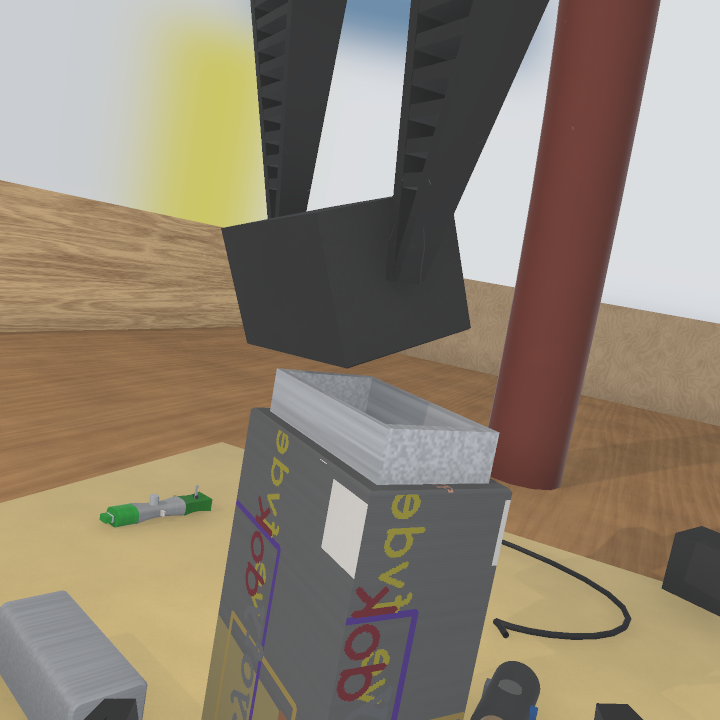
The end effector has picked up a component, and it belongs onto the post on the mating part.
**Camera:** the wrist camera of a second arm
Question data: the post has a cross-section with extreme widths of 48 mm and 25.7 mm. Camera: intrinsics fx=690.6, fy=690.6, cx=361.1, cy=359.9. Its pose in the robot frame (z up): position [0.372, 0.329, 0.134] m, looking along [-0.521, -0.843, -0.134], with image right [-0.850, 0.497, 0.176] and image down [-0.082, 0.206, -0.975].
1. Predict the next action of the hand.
Tilt the component's tail end 20° right and 7° away from the camera, pivoting on its bottom. Shift the component 8.8 mm right and 20.5 mm toward the camera. Then slide it straight on.
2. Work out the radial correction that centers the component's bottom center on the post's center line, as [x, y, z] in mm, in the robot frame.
[3.3, 22.1, 0.0]
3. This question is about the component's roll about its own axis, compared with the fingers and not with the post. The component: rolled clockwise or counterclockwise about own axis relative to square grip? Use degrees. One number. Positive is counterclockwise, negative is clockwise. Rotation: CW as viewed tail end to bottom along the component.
1
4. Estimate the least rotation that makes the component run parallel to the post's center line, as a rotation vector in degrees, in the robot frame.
[-5, -21, 0]
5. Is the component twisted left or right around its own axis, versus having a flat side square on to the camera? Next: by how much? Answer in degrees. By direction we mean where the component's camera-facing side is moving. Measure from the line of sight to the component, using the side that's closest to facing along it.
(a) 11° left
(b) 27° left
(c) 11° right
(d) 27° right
d
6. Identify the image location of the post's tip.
(377, 397)
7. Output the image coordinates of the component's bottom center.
(348, 337)
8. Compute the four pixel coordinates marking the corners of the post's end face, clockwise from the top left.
(276, 368), (371, 376), (499, 432), (387, 428)
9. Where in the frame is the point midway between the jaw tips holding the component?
(334, 268)
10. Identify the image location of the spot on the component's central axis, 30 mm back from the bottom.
(324, 210)
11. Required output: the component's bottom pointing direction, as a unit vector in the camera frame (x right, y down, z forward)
[0.18, 0.96, 0.23]
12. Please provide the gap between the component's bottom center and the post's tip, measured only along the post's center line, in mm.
9.2 mm
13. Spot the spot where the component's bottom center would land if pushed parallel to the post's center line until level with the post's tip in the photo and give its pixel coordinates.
(341, 375)
